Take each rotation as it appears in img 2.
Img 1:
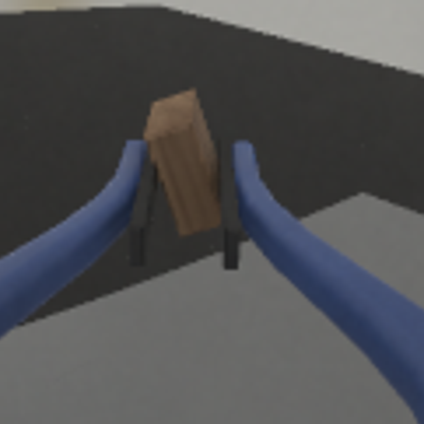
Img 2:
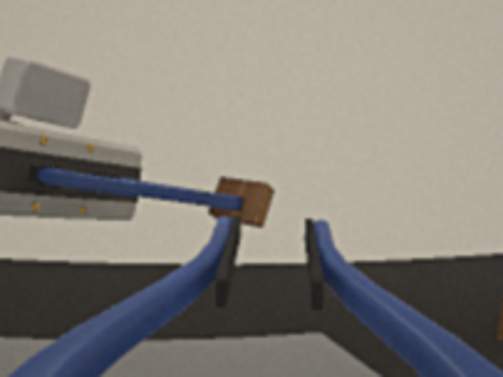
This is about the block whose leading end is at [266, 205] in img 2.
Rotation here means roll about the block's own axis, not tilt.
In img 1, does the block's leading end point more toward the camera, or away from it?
away
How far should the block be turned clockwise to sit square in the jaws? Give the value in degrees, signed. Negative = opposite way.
-20
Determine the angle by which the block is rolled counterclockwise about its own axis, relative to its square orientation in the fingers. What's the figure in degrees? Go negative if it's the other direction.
-20
